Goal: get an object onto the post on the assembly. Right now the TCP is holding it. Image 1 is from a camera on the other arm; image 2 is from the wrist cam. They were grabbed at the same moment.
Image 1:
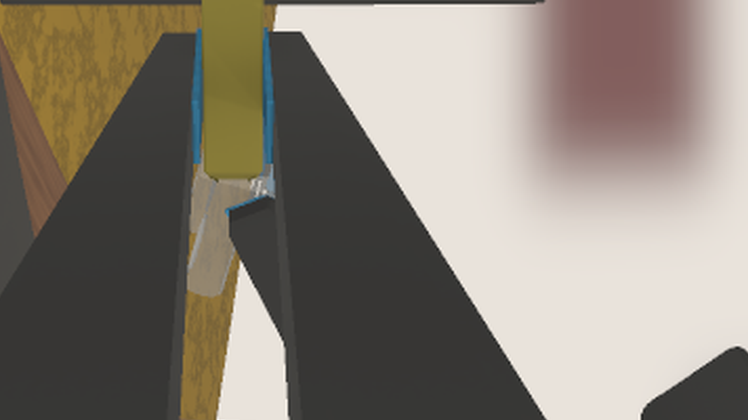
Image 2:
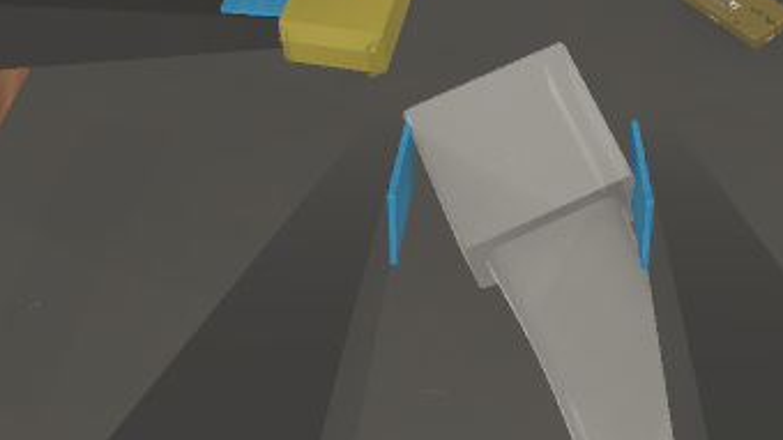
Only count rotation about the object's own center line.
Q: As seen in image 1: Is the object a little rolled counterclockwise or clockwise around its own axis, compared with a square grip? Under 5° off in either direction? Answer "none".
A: clockwise
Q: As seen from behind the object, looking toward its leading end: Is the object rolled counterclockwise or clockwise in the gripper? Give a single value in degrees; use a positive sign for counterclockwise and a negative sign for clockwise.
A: +9
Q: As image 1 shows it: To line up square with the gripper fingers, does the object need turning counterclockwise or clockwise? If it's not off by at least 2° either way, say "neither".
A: counterclockwise
